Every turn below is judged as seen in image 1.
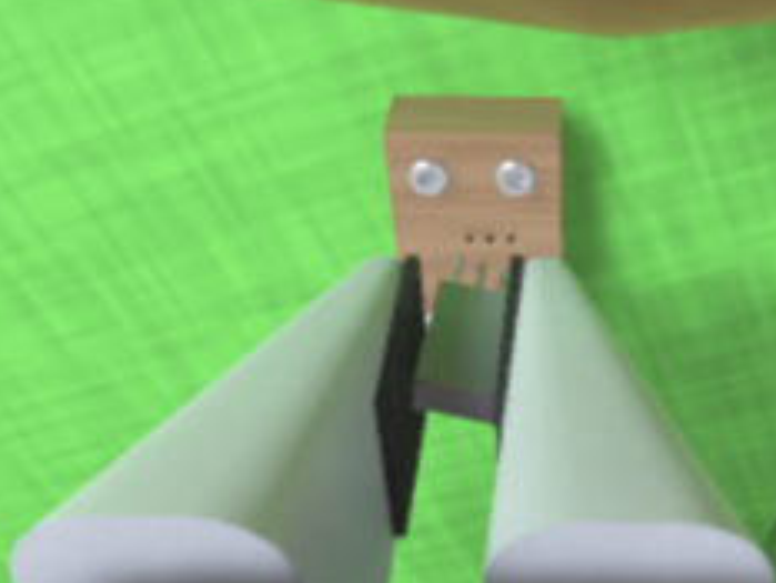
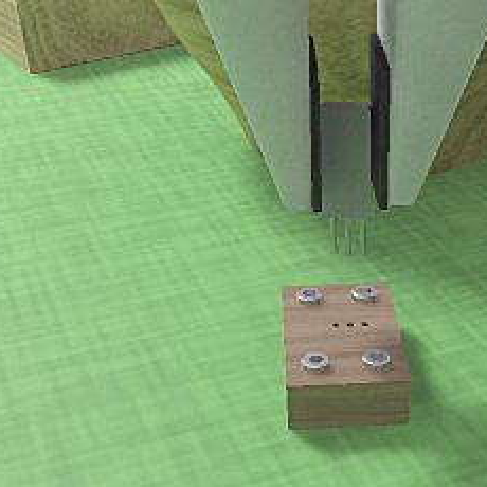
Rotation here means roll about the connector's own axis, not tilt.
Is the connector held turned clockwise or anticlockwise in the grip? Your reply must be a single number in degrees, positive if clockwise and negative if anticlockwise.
14

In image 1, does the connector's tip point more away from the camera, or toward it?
Away
